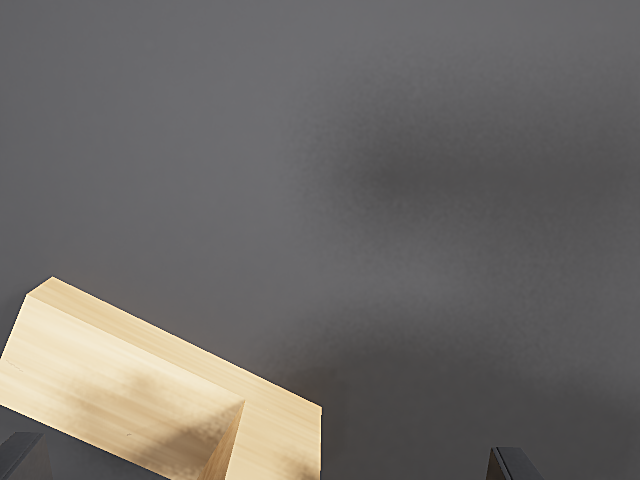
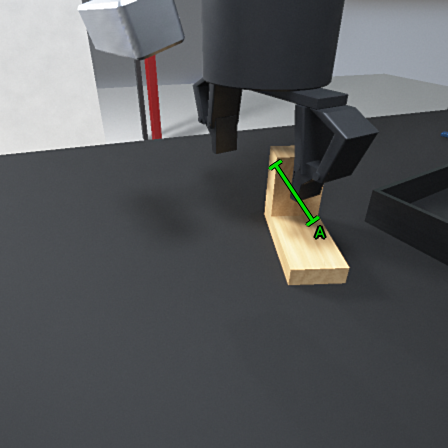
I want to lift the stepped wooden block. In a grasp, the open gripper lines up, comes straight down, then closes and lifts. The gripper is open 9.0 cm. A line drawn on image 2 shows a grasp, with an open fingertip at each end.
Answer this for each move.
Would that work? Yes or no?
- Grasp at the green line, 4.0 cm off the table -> Yes
